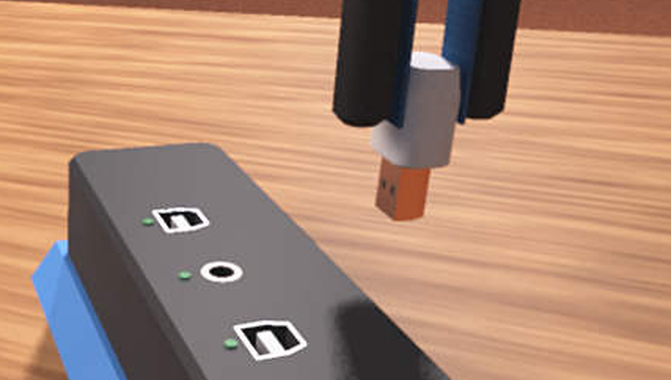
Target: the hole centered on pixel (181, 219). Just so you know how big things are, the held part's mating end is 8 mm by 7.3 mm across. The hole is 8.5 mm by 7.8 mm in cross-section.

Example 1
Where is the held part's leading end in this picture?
x=400, y=213
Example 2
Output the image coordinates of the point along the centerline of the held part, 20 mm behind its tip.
x=414, y=117
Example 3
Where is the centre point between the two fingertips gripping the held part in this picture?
x=419, y=118
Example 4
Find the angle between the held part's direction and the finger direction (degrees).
2
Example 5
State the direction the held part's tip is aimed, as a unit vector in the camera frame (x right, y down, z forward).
[-0.11, 0.95, 0.28]
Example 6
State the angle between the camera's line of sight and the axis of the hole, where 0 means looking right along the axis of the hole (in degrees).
65
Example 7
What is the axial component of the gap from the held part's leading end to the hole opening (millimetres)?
3.3
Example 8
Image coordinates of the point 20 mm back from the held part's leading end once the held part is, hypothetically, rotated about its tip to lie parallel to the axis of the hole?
x=412, y=117
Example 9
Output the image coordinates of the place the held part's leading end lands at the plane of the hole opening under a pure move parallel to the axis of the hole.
x=398, y=228
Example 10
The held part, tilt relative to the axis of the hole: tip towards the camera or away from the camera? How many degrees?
2° towards
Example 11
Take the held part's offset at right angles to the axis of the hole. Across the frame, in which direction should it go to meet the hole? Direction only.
left
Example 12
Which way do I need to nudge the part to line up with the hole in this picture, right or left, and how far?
Left, 42.7 mm
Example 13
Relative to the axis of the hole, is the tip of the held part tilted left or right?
Left
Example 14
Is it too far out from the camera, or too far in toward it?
Too far out from the camera, 4.5 mm.
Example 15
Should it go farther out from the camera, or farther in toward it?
Farther in toward the camera, 4.5 mm.
